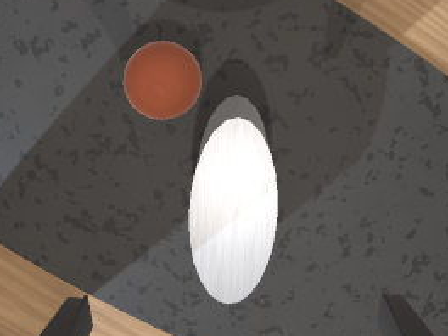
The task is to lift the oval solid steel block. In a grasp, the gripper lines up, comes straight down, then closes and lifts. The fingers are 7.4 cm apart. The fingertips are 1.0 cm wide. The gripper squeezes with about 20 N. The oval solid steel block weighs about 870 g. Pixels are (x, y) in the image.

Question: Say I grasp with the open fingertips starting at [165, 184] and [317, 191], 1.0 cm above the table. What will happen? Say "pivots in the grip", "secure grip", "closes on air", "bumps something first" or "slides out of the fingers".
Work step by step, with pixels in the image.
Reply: Way in: clear.
The fingers overlap it by 3.4 cm from their tips.
Width at the pads: 3.6 cm
Once gripped, the pads press on it head-on.
Weight: about 870 g
Center of mass: [232, 198], 0.1 cm horizontally from the middle of where it's gripped
The pads can hold that.
Answer: secure grip
